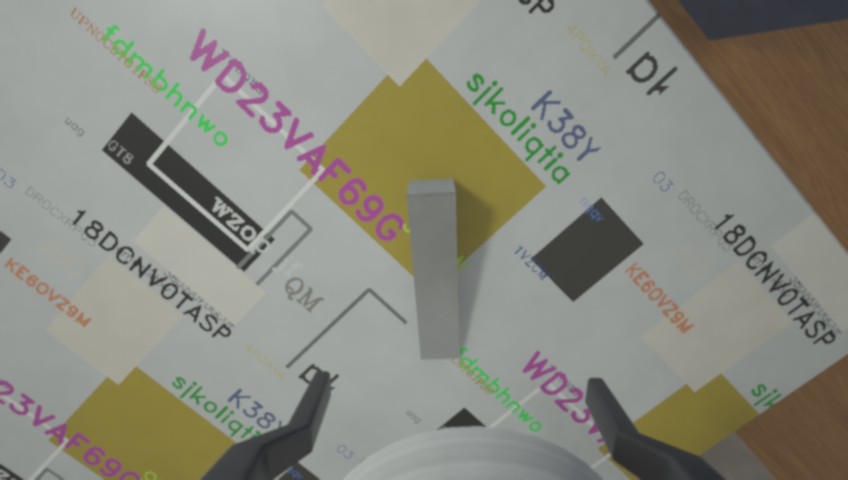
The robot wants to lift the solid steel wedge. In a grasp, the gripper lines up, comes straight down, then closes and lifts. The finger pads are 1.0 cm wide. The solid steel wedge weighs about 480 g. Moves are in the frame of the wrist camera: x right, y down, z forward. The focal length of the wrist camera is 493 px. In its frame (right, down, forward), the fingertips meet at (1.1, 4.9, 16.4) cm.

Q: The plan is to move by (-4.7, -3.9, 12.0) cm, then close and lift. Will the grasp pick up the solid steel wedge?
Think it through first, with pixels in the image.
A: Open fingertips: (289, 256) and (436, 259)
Their height above the table: 2.0 cm
Way in: a finger hits the solid steel wedge at (438, 255).
Answer: No

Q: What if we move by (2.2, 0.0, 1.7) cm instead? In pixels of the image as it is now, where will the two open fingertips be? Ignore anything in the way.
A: (398, 371) and (630, 377)

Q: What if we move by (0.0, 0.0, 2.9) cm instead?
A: (344, 363) and (561, 368)
